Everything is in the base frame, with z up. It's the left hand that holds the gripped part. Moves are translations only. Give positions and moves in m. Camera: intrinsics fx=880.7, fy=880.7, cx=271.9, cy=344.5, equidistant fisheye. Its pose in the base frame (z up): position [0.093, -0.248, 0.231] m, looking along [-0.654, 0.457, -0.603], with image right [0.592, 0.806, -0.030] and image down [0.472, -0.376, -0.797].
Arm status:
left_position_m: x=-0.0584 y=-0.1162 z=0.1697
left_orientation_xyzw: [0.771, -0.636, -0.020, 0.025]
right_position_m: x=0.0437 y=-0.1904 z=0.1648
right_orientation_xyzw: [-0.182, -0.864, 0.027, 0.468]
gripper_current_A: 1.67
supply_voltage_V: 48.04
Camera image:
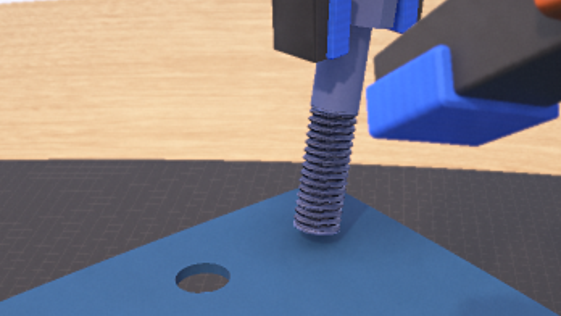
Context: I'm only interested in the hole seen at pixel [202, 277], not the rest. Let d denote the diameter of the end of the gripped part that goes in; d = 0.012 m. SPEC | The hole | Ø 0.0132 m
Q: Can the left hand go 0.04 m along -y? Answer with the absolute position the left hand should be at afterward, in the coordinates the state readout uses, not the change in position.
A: x=-0.0584 y=-0.1562 z=0.1697
